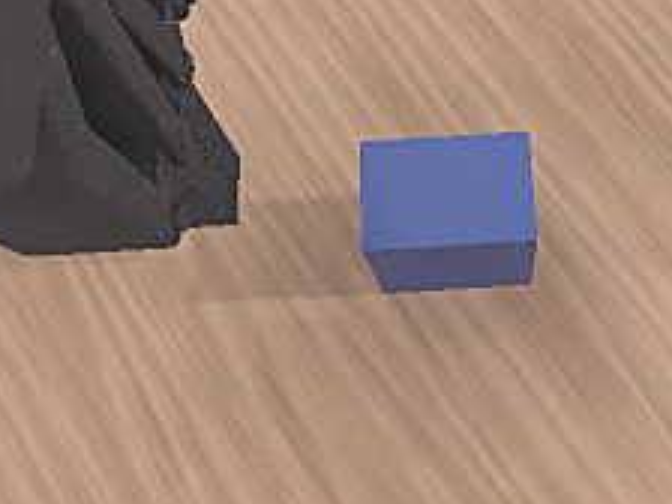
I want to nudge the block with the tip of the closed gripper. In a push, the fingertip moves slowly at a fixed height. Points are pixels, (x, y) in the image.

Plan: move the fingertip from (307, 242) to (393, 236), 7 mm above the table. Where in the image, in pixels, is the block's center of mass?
(451, 218)

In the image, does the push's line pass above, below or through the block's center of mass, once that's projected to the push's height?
Through it

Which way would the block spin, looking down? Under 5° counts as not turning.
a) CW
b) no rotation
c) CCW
b
